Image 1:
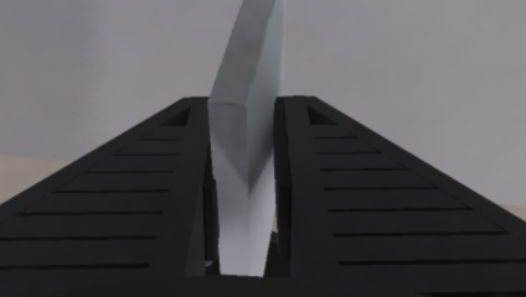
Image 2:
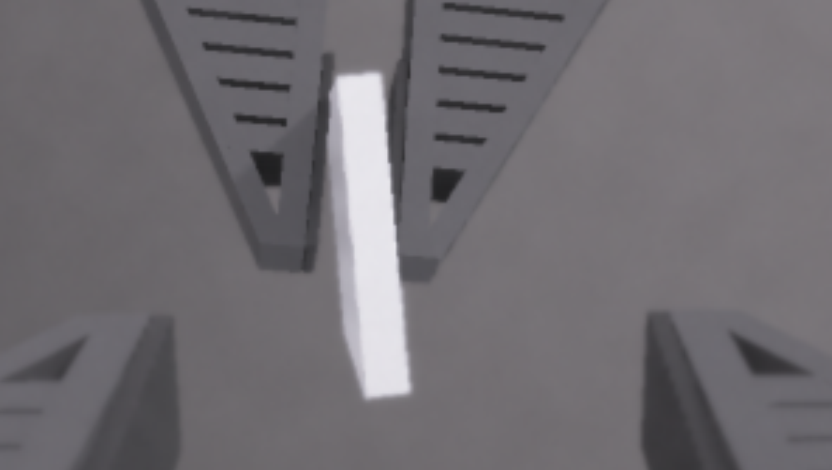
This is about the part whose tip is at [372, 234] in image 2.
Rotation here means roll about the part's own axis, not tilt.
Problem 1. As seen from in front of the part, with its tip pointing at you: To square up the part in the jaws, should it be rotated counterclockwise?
No

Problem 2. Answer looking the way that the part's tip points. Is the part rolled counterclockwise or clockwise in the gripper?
Clockwise

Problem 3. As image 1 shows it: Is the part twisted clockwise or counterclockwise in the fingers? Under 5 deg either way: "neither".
Clockwise
